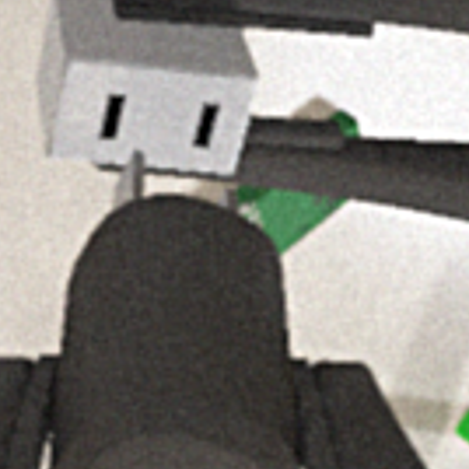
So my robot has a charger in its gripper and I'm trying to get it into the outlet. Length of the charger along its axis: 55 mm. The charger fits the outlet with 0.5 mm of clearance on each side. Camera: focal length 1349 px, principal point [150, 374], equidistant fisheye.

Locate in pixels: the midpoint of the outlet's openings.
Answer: [159, 121]

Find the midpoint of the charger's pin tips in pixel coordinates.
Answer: [175, 186]

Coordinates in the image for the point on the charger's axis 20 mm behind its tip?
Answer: [174, 284]

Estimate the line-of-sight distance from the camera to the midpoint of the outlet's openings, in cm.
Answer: 17.8 cm

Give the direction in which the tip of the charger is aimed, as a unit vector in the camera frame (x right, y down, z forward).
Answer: [0.02, -0.67, 0.74]

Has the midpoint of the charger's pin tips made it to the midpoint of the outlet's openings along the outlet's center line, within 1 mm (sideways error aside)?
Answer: no

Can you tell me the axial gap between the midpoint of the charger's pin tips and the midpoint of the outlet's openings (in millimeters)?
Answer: 11.0 mm

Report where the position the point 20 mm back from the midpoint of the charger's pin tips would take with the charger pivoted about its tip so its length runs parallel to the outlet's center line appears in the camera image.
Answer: [201, 290]

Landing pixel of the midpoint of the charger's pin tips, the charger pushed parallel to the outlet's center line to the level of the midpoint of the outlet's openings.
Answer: [162, 137]

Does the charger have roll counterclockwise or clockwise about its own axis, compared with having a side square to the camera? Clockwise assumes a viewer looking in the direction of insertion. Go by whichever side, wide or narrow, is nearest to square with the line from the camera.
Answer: clockwise

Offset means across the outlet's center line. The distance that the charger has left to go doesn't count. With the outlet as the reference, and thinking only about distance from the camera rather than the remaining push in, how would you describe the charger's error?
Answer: Further from the camera than the target

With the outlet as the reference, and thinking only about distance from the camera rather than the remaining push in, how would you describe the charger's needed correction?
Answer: Closer to the camera

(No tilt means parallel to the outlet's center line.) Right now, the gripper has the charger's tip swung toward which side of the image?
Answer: Right

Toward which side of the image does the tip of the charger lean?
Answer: Right

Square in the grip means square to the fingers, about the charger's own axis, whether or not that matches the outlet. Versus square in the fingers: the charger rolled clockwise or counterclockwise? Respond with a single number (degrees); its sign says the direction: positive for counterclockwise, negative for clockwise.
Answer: -26

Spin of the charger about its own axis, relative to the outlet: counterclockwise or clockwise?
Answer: clockwise

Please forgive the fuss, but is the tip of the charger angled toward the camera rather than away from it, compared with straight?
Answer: No

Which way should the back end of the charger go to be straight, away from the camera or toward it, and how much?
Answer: Away from the camera, 5 degrees.
